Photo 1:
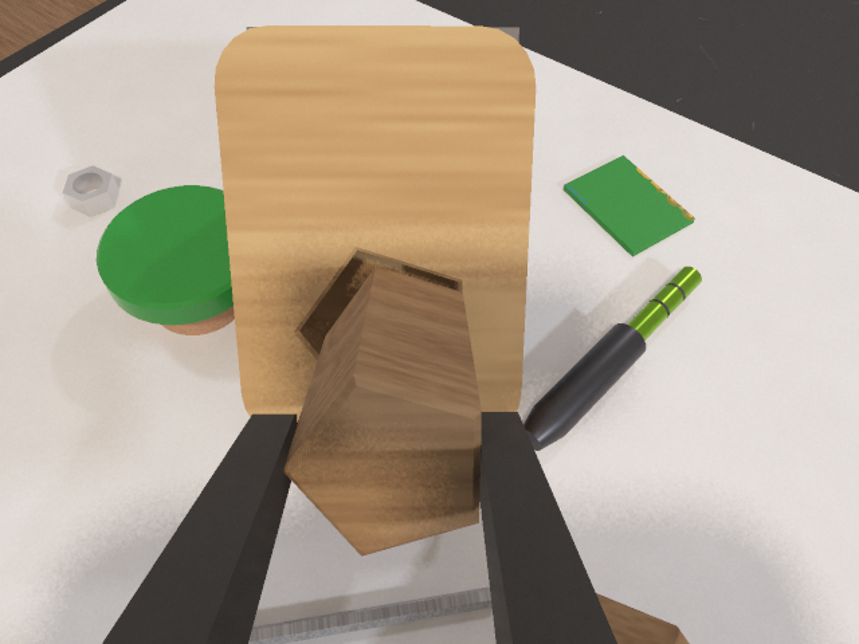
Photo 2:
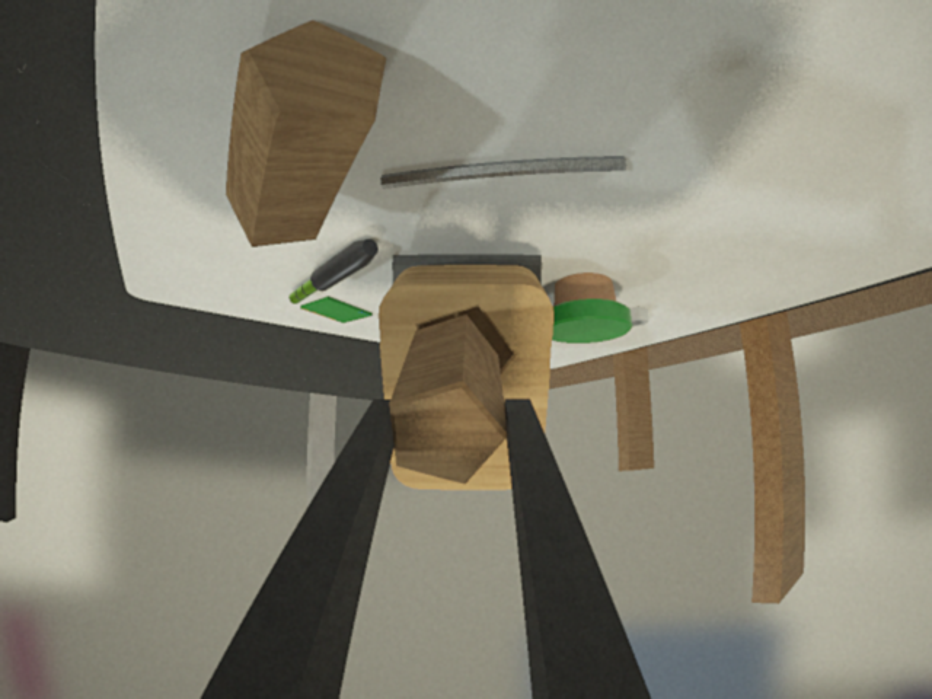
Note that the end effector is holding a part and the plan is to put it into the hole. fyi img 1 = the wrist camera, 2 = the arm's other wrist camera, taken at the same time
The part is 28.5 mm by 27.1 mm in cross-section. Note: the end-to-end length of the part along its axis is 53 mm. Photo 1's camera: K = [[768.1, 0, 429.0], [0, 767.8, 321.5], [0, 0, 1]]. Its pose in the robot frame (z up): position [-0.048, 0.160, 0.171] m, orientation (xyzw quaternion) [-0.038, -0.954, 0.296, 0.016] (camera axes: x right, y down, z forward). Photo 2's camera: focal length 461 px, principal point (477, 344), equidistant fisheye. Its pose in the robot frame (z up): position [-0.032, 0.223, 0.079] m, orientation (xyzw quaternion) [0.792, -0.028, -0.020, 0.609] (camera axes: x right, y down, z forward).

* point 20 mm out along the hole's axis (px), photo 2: (460, 380)
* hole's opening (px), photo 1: (386, 332)
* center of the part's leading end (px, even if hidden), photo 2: (453, 354)
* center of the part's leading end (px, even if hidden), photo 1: (401, 333)
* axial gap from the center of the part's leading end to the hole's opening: 0 mm
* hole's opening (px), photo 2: (461, 354)
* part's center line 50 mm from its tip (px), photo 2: (444, 432)
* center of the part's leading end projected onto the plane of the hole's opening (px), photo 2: (453, 354)
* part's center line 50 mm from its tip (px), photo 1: (392, 463)

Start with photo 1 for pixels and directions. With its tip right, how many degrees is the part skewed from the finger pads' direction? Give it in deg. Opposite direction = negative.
0
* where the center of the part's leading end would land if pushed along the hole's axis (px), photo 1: (401, 332)

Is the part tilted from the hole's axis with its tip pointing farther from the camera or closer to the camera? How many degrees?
0 degrees
